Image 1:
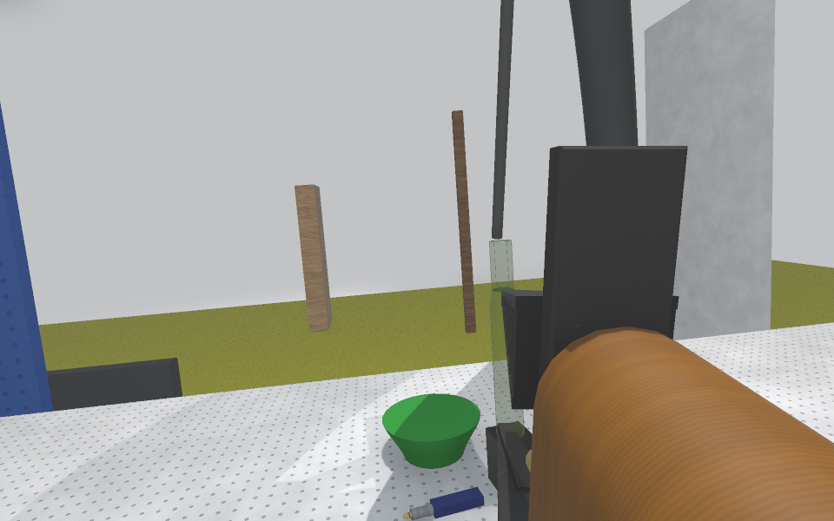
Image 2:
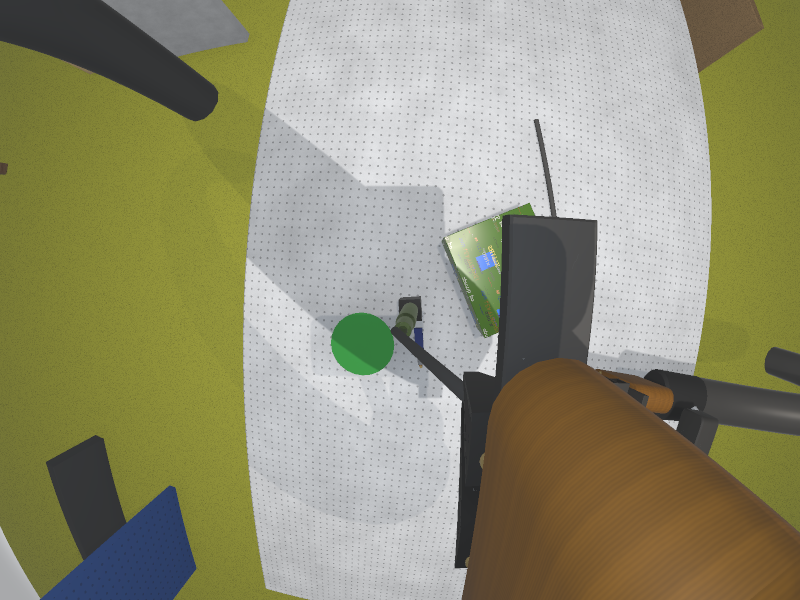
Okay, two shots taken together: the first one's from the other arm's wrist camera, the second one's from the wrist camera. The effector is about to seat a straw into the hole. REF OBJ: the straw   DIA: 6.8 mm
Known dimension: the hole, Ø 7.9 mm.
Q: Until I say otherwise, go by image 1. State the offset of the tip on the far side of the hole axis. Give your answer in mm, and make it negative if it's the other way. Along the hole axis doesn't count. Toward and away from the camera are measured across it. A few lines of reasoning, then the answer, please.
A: Tip at [496, 237], hole at [500, 240]
Gap along the axis ≈ 1.7 mm
Pushed straight in, it lands at [497, 240]
Its miss has a component of 0.8 px away from the camera
Scale that way ≈ 0.15 px/mm
Offset = 0.8 / 0.15 = 5.3 mm
Final answer: 5.3
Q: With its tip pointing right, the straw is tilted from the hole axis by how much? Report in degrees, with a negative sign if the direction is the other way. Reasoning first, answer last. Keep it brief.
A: Tip at [496, 237]
50 mm back along its center line: [500, 157]
If it were straight, that would be at [492, 157]
The difference has a component of 7.7 px right
At about 1.68 px/mm, that's 7.7 / 1.68 = 4.6 mm
Its tail end leans asin(4.6 / 50) = 5° that way, so its tip points left
Final answer: -5
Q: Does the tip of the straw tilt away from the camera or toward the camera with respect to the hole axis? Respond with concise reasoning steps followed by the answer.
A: If it were straight, the straw would be seen about 85° from end-on
It's seen about 69° from end-on
Its tail end leans 85 - 69 = 16° toward the camera, so its tip points away from the camera
Final answer: Away
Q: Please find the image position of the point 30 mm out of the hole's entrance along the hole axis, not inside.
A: [497, 191]
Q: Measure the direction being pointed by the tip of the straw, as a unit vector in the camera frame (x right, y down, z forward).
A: [0.03, 0.92, 0.39]
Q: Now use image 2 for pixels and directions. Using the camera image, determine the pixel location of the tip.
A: [394, 330]
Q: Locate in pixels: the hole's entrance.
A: [402, 330]
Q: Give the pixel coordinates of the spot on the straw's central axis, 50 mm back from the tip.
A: [411, 345]
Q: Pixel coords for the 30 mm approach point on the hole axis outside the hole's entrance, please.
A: [399, 338]
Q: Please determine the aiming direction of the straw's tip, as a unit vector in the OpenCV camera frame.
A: [-0.22, -0.11, 0.97]
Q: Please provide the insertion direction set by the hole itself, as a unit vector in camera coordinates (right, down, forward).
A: [0.07, -0.09, 0.99]
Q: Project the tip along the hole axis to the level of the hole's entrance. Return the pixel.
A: [395, 330]
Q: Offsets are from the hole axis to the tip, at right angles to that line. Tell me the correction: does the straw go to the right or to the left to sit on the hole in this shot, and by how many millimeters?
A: To the right, 5.7 millimeters
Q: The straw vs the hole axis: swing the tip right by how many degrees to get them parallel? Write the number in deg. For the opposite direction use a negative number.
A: 17
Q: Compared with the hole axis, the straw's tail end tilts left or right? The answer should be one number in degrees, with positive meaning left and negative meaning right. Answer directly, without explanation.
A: -17
